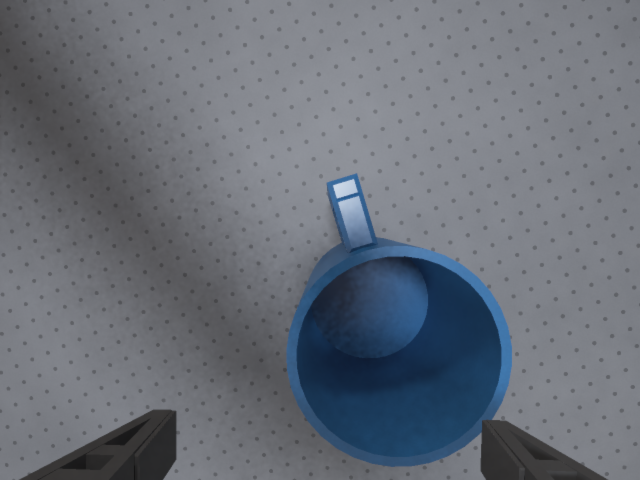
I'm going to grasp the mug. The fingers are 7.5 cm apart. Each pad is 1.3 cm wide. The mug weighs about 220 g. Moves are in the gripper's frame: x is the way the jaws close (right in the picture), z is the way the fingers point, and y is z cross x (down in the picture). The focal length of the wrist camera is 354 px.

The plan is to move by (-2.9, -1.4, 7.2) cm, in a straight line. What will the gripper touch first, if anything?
Nothing

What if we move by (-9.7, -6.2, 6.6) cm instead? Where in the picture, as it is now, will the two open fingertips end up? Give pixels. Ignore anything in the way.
(22, 198) and (192, 200)

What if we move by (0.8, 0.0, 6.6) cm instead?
(260, 345) and (433, 350)

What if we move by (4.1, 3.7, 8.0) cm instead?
(334, 414) and (493, 419)

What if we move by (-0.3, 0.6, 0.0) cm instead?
(165, 456) and (468, 467)

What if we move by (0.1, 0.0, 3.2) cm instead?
(221, 379) and (444, 385)

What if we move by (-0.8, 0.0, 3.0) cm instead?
(192, 381) and (419, 388)
